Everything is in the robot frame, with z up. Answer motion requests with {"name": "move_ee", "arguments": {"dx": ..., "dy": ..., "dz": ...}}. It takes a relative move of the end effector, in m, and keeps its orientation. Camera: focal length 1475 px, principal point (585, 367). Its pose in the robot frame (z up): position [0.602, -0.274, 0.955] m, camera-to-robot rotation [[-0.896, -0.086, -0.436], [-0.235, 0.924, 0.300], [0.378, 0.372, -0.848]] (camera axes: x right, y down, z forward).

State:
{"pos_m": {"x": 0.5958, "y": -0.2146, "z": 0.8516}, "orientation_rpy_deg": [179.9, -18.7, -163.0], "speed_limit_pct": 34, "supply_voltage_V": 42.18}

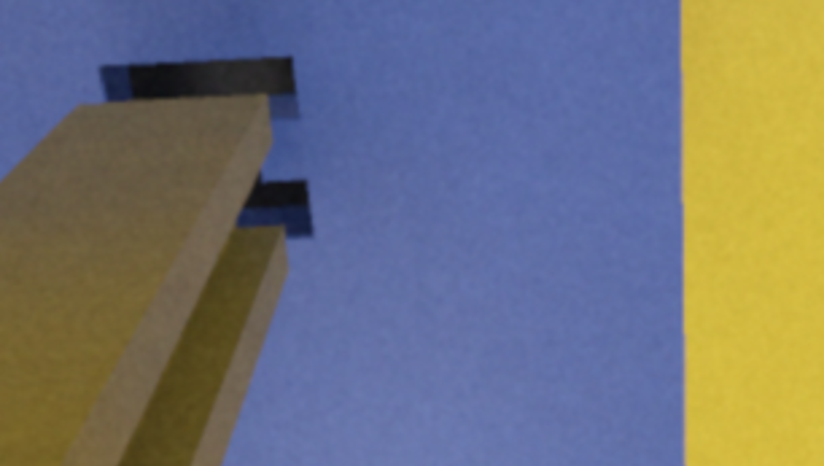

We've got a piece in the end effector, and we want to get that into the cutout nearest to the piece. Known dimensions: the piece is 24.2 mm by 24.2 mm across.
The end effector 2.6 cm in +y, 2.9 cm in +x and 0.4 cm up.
{"name": "move_ee", "arguments": {"dx": 0.0290, "dy": 0.0260, "dz": 0.0040}}

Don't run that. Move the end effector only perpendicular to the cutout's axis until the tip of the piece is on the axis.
{"name": "move_ee", "arguments": {"dx": -0.0002, "dy": 0.0000, "dz": 0.0001}}

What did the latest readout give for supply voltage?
42.18 V
